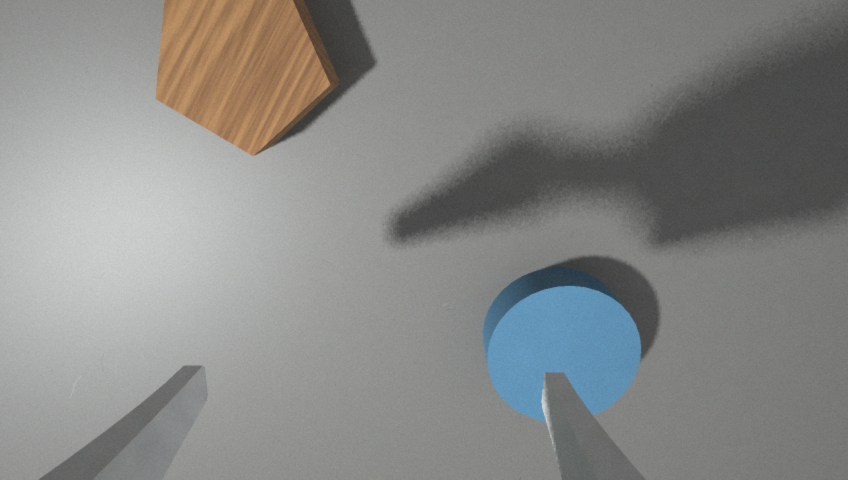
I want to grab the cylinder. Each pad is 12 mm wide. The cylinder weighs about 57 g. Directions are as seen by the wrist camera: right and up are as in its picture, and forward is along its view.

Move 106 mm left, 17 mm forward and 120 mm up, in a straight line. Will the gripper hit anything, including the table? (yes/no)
no

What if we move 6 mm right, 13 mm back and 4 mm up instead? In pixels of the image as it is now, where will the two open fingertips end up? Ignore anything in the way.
[209, 378] and [574, 385]

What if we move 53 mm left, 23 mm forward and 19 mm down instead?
[75, 419] and [369, 424]

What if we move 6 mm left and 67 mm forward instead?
[256, 340] and [494, 345]

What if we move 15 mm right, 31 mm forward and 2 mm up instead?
[282, 352] and [565, 357]

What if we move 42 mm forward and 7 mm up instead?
[250, 333] and [518, 338]

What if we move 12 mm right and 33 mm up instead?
[246, 267] and [582, 273]

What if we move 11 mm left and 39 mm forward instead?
[218, 353] and [489, 359]
